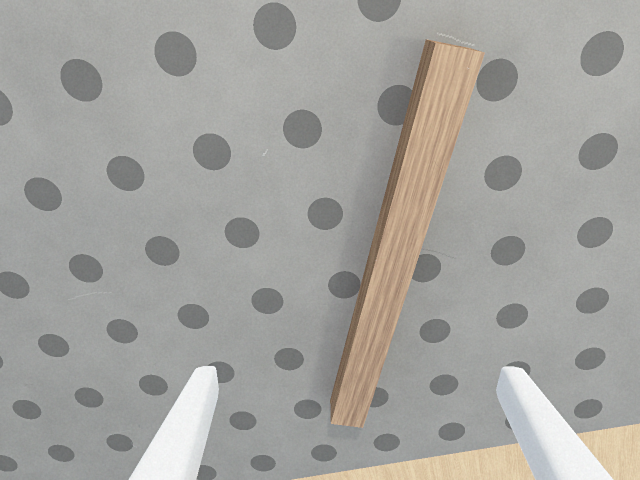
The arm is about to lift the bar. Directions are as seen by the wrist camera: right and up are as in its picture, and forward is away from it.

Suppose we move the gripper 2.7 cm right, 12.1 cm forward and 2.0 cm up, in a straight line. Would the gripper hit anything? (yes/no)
no
